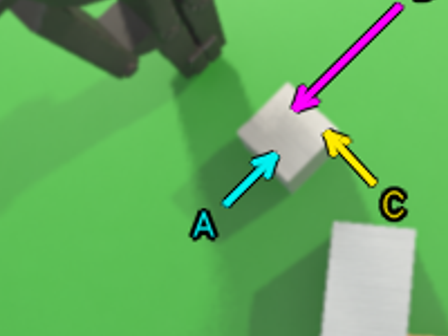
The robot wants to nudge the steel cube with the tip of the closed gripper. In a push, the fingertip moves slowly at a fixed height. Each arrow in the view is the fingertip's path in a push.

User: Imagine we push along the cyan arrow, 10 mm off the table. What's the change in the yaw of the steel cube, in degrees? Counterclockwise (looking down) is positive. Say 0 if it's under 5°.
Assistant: 0
